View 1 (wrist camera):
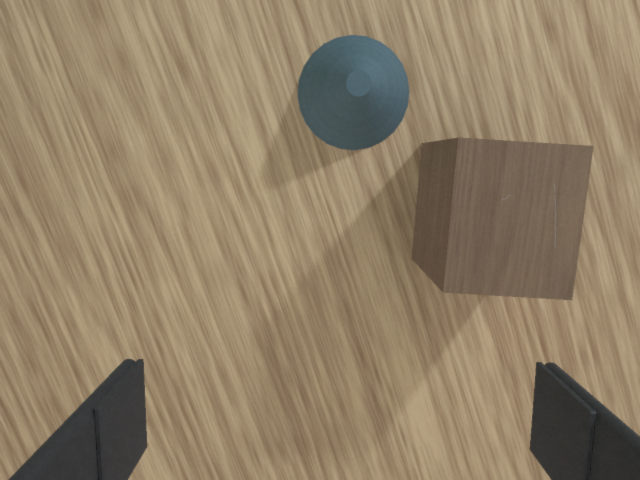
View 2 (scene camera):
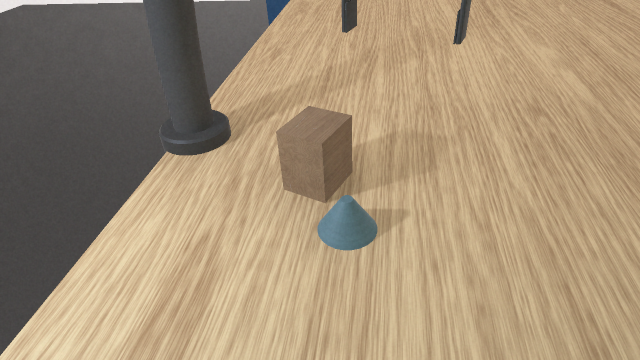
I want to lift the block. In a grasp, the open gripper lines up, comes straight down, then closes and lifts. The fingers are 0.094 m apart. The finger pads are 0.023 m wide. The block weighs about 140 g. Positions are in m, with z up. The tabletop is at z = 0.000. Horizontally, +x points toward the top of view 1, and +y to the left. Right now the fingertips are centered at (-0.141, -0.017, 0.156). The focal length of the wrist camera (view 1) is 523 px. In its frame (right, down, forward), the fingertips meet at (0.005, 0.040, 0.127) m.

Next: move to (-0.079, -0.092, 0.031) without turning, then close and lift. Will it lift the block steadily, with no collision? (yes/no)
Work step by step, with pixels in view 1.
Open fingertips: (390, 151) and (593, 153)
Their height above the table: 0.031 m
Way in: clear.
The fingers overlap it by 0.041 m from their tips.
Width at the pads: 0.052 m
Once gripped, the pads press on it head-on.
Weight: about 140 g
Center of mass: (487, 211), 0.027 m horizontally from the middle of where it's gripped
The pads can hold that.
Answer: yes

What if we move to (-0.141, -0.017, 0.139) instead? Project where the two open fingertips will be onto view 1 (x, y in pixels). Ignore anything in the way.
(166, 373) and (506, 376)

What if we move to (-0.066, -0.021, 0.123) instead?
(184, 97) and (515, 100)
